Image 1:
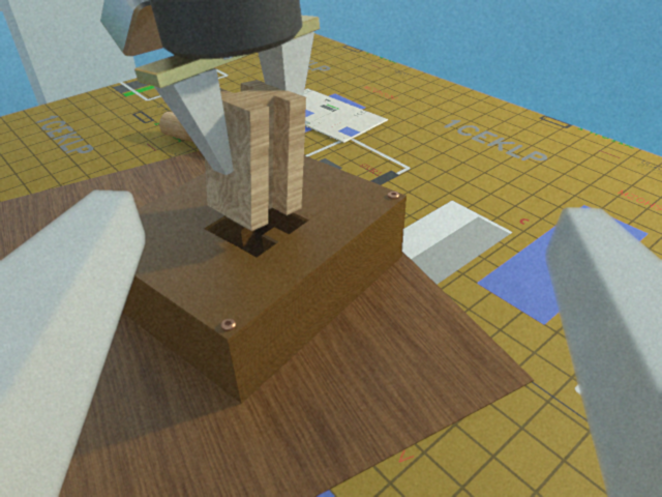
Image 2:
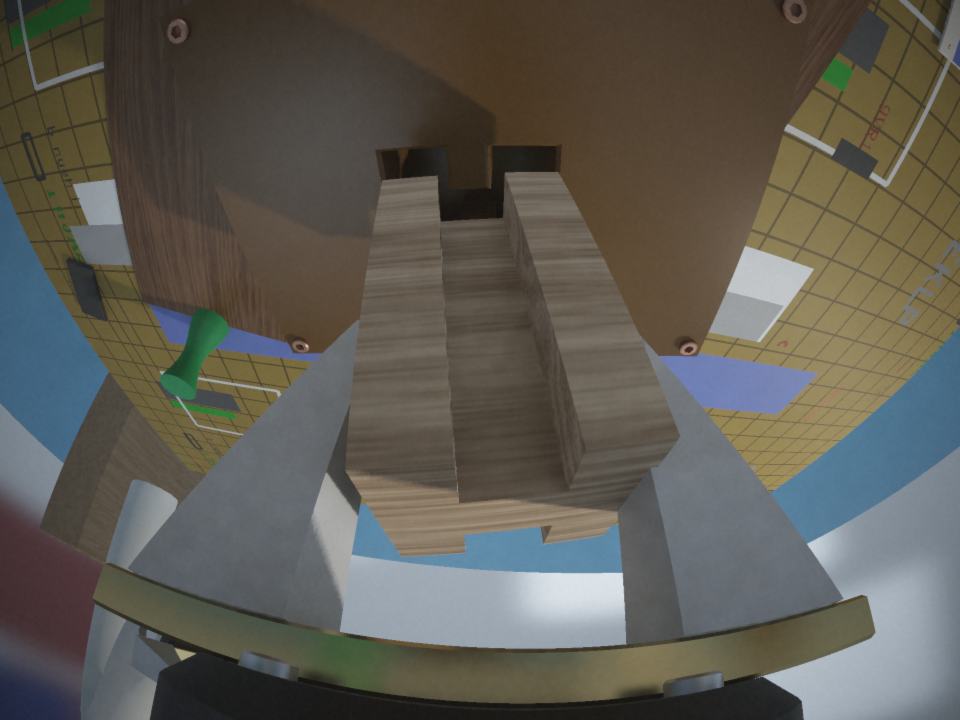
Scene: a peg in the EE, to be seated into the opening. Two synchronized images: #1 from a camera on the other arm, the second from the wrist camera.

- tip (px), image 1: (254, 206)
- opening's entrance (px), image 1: (256, 224)
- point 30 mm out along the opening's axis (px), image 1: (250, 177)
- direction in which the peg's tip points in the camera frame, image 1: [-0.07, 0.84, 0.54]
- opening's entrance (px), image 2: (471, 221)
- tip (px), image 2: (472, 244)
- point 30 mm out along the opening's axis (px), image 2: (461, 305)
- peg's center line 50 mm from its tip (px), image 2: (501, 446)
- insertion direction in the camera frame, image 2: [0.04, -0.77, 0.63]
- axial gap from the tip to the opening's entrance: 10.9 mm
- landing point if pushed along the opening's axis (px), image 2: (475, 219)
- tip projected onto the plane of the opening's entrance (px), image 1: (256, 223)

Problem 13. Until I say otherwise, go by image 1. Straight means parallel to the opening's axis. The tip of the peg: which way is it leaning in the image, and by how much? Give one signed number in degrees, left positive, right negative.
7°

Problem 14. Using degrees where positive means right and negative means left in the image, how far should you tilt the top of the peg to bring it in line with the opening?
-7°

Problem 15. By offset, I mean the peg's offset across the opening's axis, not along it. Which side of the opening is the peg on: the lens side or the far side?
the far side

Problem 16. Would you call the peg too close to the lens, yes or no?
No

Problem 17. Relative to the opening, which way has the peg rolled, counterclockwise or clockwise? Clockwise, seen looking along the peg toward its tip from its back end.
clockwise

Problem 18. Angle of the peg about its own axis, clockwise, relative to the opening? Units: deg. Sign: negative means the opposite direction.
3

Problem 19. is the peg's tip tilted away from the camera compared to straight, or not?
no

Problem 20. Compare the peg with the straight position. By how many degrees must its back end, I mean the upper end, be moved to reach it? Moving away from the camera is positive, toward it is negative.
-5°
